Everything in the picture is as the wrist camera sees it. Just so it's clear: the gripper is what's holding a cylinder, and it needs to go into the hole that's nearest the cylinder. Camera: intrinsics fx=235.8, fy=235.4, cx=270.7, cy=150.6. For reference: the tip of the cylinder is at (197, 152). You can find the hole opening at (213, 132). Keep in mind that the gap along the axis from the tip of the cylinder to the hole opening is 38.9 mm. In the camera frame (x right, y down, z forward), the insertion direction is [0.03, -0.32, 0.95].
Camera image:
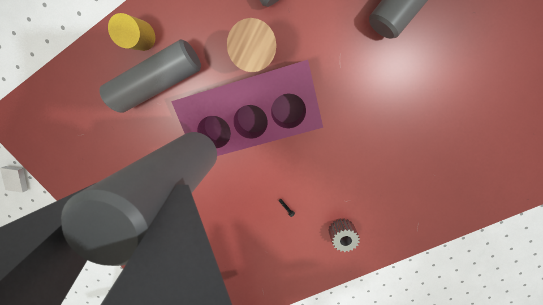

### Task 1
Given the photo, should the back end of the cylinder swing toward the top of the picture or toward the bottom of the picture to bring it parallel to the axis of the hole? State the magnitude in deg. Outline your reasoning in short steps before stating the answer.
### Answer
Tip at (197, 152)
50 mm back along its center line: (140, 200)
If it were straight, that would be at (143, 205)
The difference has a component of 5.5 px toward the top of the picture
At about 2.93 px/mm, that's 5.5 / 2.93 = 1.9 mm
Its back end leans asin(1.9 / 50) = 2° that way, so its tip points toward the bottom of the picture
Answer: 2° down
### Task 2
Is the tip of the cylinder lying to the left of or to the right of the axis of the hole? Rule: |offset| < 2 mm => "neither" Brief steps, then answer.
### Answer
Tip at (197, 152), hole at (213, 132)
Gap along the axis ≈ 38.9 mm
Pushed straight in, it lands at (216, 132)
Its miss has a component of 2.3 px right
Scale that way ≈ 1.5 px/mm
Offset = 2.3 / 1.5 = 1.5 mm
Answer: neither
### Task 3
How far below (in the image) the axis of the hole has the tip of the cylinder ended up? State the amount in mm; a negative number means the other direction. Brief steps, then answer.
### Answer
Tip at (197, 152), hole at (213, 132)
Gap along the axis ≈ 38.9 mm
Pushed straight in, it lands at (216, 132)
Its miss has a component of 0.5 px toward the bottom of the picture
Scale that way ≈ 1.47 px/mm
Offset = 0.5 / 1.47 = 0.3 mm
Answer: 0.3
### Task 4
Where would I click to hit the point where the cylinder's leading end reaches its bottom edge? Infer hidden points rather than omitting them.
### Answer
(198, 168)
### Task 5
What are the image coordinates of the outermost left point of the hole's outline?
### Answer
(197, 132)
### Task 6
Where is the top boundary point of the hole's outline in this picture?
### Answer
(212, 115)
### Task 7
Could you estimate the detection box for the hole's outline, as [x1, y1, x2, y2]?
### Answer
[197, 115, 230, 148]
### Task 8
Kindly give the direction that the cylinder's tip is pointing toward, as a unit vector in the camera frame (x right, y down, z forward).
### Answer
[0.04, -0.29, 0.96]
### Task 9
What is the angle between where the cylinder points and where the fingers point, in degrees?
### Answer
18
